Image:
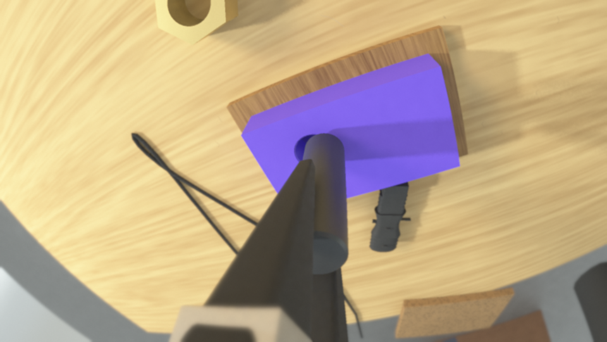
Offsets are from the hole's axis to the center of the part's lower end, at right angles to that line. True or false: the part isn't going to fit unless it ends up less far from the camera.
False

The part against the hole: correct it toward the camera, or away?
away

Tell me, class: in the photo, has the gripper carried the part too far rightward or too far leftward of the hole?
It has carried it too far rightward.

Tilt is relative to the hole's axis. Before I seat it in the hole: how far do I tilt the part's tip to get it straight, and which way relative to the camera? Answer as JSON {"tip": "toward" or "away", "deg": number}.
{"tip": "toward", "deg": 5.7}

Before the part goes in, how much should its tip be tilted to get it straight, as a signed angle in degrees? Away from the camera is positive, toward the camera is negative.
-5.7°
